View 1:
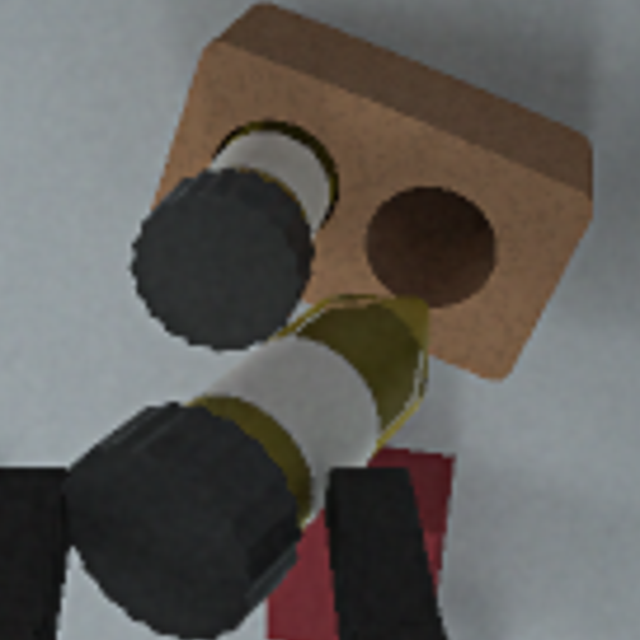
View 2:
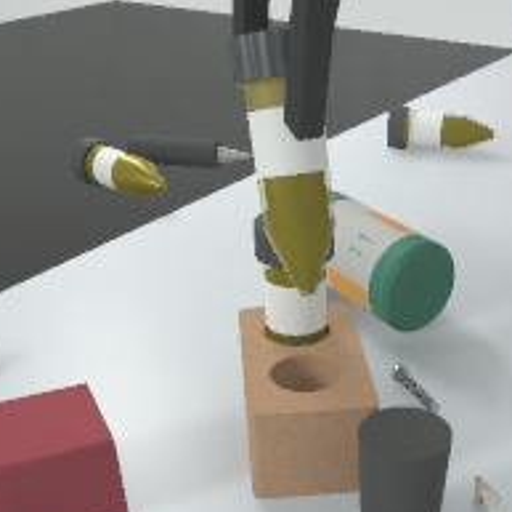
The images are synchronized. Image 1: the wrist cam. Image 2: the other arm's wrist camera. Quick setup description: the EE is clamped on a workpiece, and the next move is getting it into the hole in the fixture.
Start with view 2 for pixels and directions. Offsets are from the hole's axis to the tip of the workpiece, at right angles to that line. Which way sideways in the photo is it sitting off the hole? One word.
right

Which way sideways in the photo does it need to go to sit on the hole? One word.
left

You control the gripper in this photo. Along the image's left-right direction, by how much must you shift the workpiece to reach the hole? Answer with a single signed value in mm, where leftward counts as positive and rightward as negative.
+1.5 mm

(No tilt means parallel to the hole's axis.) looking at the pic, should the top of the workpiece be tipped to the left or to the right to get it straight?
right

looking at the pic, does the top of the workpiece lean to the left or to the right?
left

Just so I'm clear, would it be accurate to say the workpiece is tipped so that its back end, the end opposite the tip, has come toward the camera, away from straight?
No

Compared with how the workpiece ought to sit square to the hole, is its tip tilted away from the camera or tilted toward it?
Toward it

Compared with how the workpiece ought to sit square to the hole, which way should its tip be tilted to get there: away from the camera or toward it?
Away from the camera
